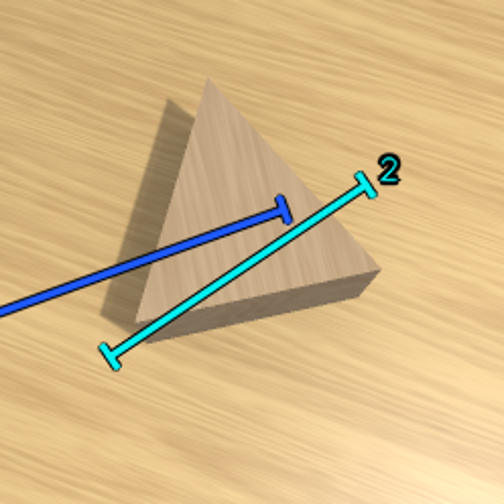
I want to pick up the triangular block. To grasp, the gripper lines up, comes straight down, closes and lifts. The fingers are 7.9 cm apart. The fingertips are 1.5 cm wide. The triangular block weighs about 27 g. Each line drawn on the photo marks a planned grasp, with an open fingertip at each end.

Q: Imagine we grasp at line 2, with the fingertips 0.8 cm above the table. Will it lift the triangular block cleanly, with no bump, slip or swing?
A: Yes.
